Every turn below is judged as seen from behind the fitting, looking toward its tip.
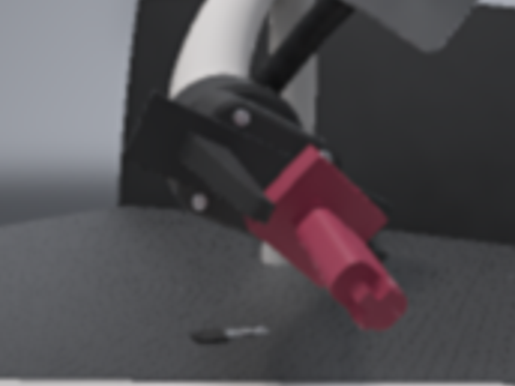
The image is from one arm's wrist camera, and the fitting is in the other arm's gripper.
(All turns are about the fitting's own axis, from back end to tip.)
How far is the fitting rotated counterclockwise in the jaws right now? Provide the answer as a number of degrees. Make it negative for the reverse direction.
15.7
